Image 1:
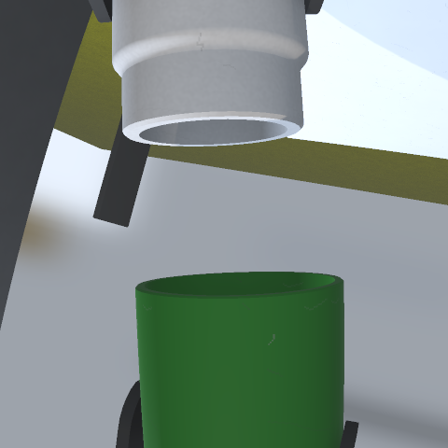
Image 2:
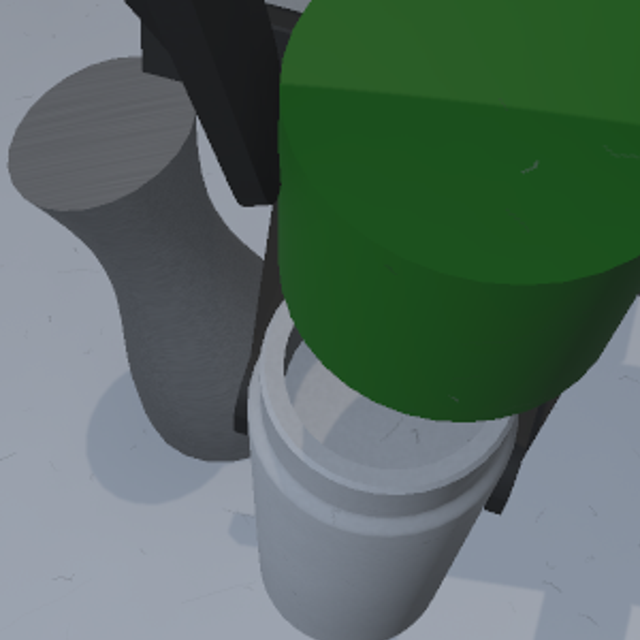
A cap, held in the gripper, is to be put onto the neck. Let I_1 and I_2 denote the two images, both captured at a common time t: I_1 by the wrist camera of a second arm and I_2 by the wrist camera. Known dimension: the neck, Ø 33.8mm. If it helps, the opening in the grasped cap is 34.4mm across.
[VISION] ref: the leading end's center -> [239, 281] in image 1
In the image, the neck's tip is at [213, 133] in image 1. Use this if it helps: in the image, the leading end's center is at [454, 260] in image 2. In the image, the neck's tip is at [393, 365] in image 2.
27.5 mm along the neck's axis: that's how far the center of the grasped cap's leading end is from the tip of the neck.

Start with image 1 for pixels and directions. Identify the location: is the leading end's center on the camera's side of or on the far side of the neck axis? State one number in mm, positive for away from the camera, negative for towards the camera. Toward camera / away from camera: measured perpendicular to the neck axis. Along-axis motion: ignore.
-2.1

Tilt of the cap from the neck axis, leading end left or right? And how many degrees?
0°

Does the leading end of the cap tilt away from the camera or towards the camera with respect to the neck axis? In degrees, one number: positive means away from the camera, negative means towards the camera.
0

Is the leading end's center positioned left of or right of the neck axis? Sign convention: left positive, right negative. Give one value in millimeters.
-3.7

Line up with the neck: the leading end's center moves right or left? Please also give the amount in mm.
Left, 3.7 mm

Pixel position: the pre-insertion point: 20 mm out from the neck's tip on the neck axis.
[217, 241]

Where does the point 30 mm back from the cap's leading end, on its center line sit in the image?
[243, 436]

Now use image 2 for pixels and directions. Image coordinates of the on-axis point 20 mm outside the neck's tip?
[408, 297]

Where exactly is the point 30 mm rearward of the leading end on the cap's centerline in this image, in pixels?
[500, 102]

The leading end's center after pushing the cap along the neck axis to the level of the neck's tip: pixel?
[425, 359]

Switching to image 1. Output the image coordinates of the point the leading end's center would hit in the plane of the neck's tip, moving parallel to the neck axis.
[233, 130]
